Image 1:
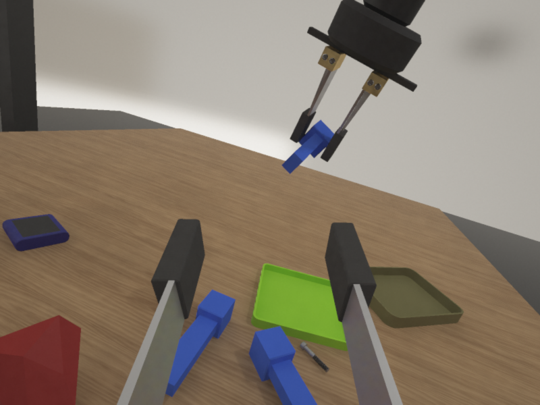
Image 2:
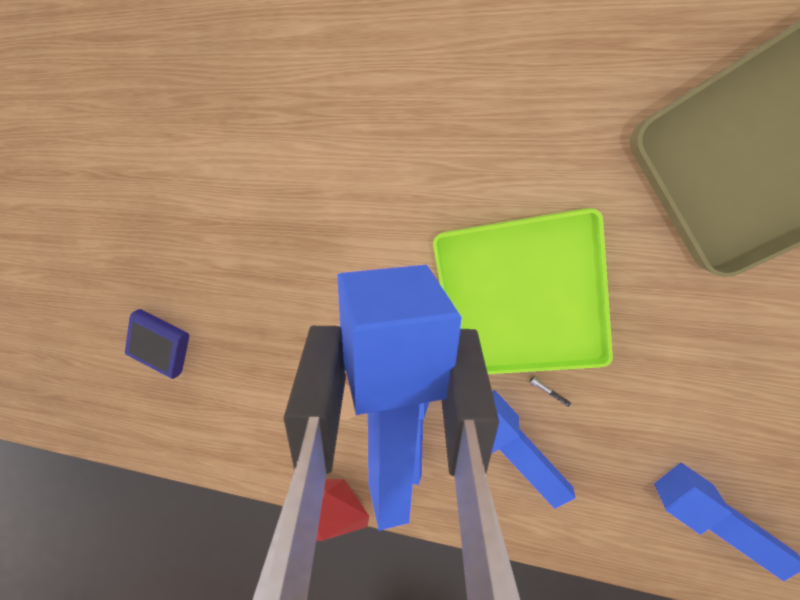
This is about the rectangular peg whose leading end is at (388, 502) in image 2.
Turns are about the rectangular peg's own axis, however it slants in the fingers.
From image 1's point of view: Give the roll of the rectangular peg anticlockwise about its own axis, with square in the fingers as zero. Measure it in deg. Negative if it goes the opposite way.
-15.0
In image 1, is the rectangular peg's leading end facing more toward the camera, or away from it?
toward
